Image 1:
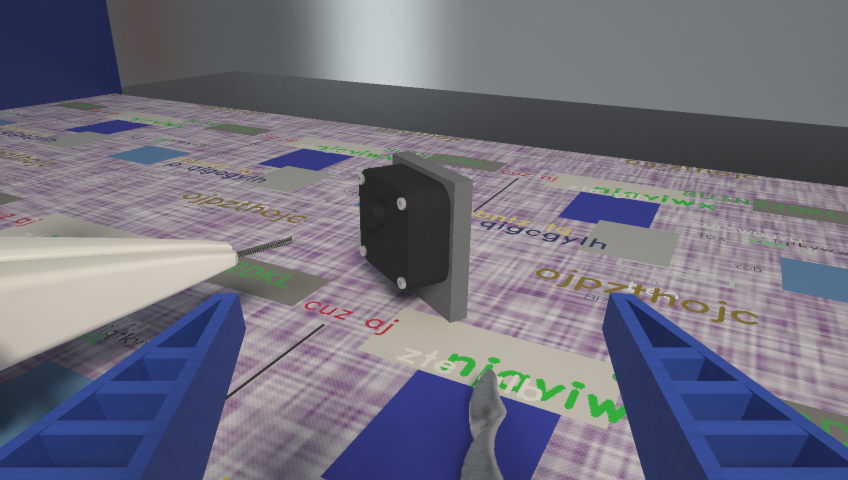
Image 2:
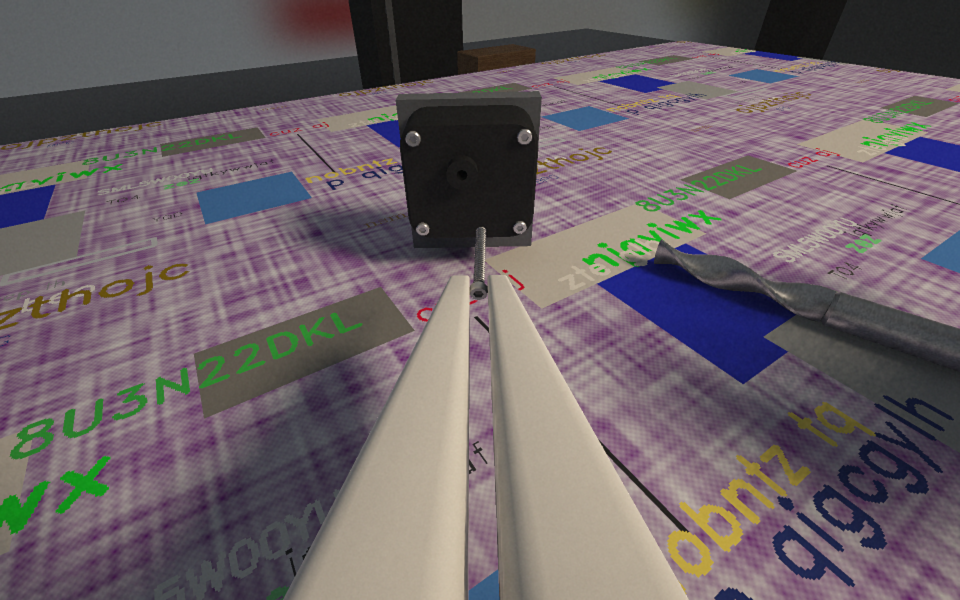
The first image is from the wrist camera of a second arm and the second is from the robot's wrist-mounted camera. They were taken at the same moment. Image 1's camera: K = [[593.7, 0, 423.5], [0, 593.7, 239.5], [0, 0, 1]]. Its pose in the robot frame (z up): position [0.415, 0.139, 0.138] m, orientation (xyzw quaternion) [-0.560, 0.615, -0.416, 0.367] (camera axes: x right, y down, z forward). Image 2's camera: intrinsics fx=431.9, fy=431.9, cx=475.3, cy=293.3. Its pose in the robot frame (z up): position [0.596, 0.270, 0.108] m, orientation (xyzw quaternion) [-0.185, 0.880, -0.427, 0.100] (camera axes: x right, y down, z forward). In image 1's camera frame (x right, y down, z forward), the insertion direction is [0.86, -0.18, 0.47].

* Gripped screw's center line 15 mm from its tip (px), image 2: [479, 263]
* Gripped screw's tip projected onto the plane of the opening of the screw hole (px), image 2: [479, 178]
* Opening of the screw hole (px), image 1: [370, 216]
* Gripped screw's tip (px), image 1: [292, 239]
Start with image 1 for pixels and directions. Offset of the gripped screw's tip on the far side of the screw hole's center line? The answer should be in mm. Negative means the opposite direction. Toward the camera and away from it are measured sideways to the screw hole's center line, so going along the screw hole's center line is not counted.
-5.3
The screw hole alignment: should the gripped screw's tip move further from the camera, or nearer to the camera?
Further
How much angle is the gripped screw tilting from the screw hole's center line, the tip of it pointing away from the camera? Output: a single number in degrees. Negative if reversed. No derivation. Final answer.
-4.5
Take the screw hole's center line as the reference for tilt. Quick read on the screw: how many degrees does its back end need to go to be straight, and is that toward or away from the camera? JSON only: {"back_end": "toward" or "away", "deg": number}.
{"back_end": "toward", "deg": 4.5}
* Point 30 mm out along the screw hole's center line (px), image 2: [460, 214]
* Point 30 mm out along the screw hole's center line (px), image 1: [305, 228]
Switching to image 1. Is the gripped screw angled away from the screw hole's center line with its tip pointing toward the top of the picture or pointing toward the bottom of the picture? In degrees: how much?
4.5 degrees up
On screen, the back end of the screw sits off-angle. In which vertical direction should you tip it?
Up
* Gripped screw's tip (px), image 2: [481, 230]
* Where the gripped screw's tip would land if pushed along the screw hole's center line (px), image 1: [376, 223]
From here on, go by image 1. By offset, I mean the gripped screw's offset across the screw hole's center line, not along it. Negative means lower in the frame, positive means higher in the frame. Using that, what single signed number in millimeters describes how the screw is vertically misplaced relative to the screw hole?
-3.8 mm
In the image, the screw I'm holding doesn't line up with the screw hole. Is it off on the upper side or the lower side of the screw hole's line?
lower
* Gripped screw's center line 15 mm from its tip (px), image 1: [255, 249]
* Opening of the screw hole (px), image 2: [461, 175]
